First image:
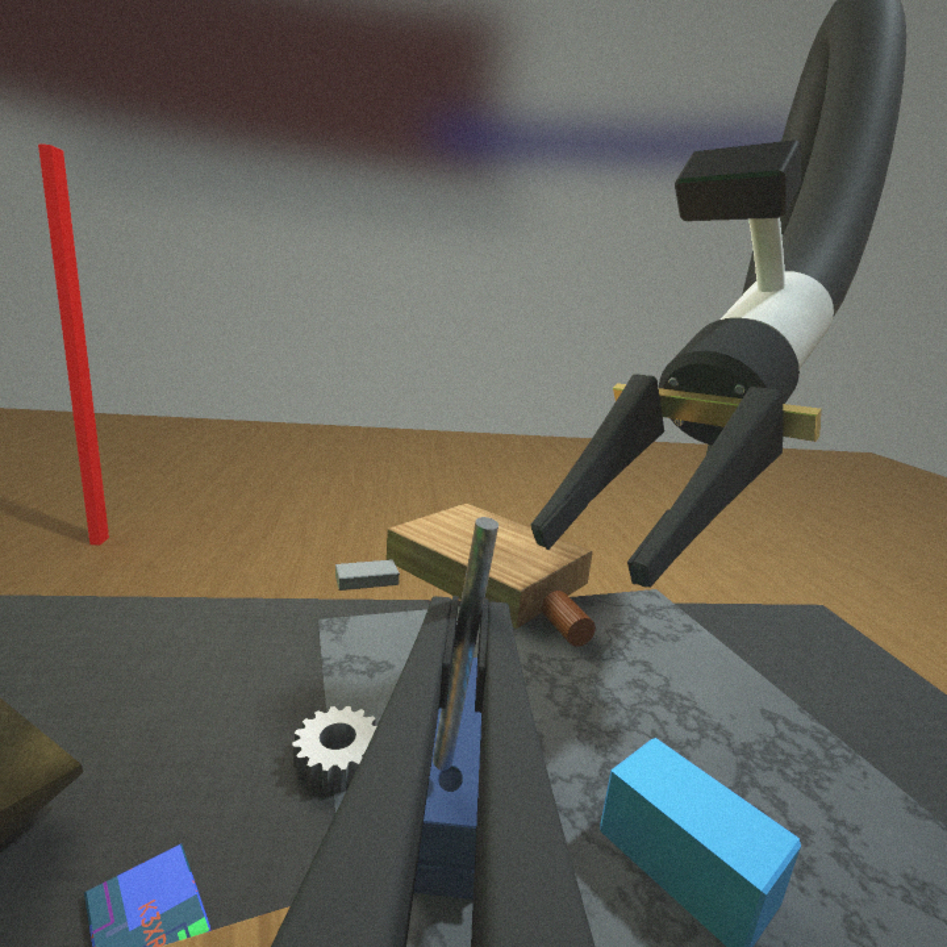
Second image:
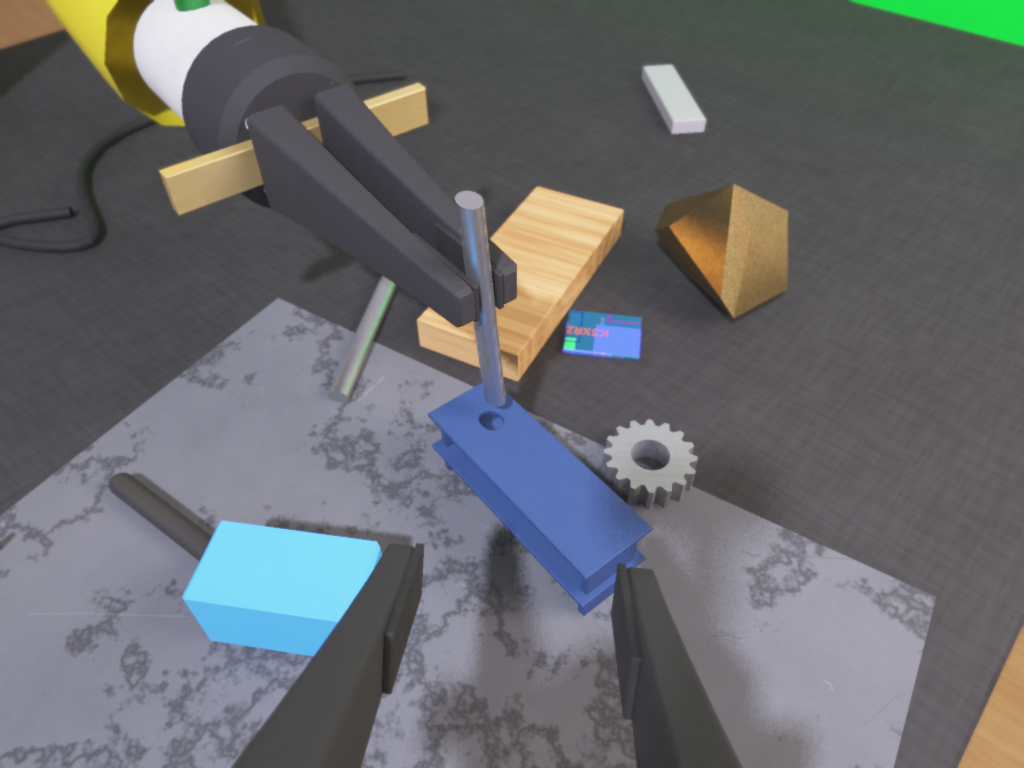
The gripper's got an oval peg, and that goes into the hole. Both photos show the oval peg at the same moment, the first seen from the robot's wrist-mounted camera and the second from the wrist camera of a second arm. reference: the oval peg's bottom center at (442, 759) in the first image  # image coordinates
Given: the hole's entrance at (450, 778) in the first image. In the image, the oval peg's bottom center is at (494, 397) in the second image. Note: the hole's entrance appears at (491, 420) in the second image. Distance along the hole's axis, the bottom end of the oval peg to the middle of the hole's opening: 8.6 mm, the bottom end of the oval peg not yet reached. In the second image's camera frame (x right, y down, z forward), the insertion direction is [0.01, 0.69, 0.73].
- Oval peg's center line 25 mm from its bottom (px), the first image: (455, 694)
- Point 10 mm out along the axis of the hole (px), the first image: (452, 753)
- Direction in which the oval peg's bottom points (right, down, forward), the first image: [-0.16, 0.95, 0.28]
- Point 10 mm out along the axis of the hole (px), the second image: (490, 400)
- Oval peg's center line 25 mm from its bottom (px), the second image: (488, 348)
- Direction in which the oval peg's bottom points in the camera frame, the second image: [0.06, 0.64, 0.76]
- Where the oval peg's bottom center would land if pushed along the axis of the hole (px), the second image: (495, 413)
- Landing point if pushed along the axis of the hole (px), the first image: (441, 780)
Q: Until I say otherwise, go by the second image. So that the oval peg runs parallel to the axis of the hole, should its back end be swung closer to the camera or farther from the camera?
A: Farther
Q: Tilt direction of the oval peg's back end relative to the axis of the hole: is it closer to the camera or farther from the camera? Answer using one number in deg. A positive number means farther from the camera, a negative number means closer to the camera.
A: -3
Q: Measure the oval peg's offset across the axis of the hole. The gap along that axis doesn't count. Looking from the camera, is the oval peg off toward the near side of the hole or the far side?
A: Far side
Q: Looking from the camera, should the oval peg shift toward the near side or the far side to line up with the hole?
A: Near side
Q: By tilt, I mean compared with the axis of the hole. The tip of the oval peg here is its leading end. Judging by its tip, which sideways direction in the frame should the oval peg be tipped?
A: Left
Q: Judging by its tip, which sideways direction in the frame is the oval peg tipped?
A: Right
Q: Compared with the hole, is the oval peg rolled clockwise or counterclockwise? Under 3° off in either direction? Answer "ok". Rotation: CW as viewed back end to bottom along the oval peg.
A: ok
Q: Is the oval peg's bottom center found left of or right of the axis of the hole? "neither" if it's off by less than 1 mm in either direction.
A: Right
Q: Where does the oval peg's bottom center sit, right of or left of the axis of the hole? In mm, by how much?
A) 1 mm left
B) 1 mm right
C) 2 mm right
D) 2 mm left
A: C
